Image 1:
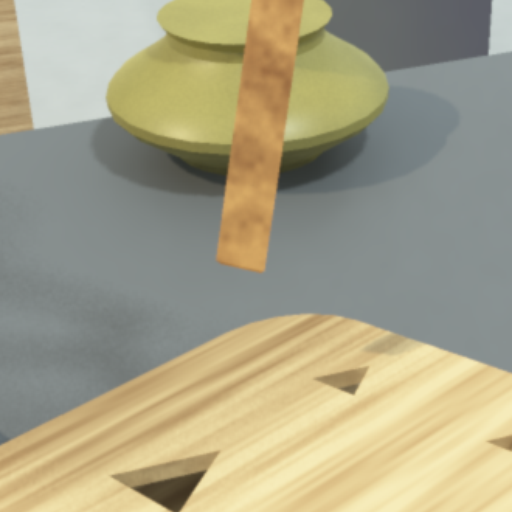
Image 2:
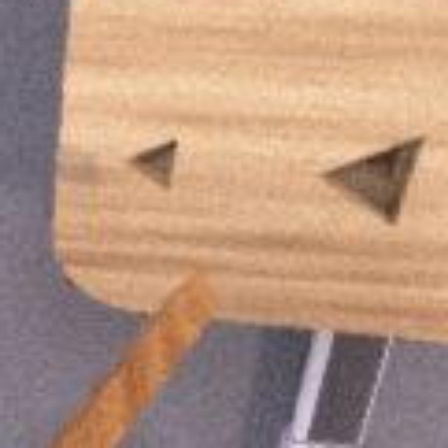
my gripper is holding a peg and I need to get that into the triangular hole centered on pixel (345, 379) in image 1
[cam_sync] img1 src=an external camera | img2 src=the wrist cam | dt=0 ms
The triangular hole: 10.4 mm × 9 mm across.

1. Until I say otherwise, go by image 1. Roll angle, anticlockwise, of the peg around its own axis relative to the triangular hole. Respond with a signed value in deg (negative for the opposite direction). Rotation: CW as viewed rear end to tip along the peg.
+27

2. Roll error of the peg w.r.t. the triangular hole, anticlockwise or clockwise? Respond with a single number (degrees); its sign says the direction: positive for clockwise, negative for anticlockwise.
-27

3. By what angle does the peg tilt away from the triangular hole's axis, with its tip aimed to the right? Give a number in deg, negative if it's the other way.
-17

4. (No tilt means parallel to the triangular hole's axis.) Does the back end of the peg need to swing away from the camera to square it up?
No

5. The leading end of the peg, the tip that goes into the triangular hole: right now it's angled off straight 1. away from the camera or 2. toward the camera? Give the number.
2
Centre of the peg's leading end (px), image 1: (245, 267)
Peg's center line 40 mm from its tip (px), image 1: (281, 12)
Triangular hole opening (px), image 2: (156, 163)
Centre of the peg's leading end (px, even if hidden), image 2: (199, 287)
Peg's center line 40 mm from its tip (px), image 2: (94, 420)
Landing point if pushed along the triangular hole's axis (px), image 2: (205, 213)
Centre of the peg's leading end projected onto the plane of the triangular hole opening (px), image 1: (265, 388)

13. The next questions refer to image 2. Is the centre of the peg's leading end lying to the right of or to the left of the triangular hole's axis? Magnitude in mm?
Right, 9 mm
